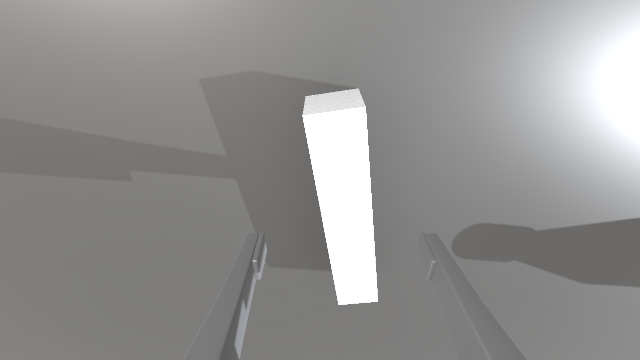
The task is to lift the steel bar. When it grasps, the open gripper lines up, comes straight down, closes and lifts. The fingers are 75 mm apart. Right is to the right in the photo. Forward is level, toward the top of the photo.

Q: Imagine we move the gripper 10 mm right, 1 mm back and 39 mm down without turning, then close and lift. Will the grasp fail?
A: No

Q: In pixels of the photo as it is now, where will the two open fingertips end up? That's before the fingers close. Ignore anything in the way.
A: (293, 196) and (415, 196)

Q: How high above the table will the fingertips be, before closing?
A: 8 mm
